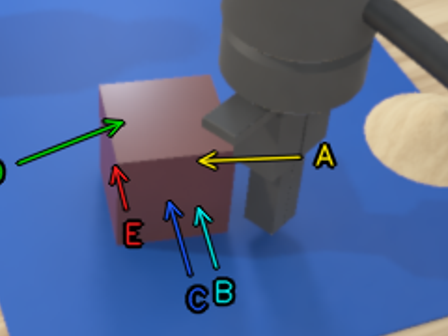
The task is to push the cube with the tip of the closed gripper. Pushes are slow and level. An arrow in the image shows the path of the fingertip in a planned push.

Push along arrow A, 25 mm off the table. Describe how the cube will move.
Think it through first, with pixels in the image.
The push goes from [300, 157] to [200, 161].
In the image, it goes mostly left.
The center of mass is at [164, 159].
The push's line passes through the center of mass.
Pushing left, through the center of mass, slides it with almost no turn.
Answer: It slides along with almost no turn.
